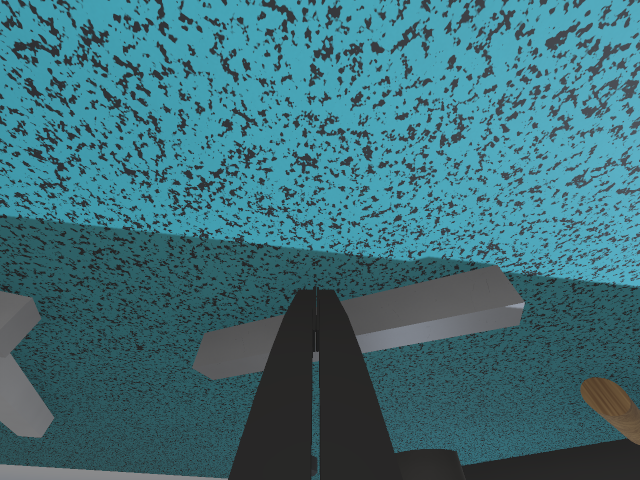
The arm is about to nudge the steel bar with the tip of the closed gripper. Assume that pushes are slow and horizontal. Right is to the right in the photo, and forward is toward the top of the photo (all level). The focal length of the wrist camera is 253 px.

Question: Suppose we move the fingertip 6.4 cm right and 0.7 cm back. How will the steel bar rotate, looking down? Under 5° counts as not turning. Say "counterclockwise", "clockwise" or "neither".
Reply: clockwise

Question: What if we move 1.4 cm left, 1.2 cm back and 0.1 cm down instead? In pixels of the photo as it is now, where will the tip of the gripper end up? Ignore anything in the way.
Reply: [286, 313]
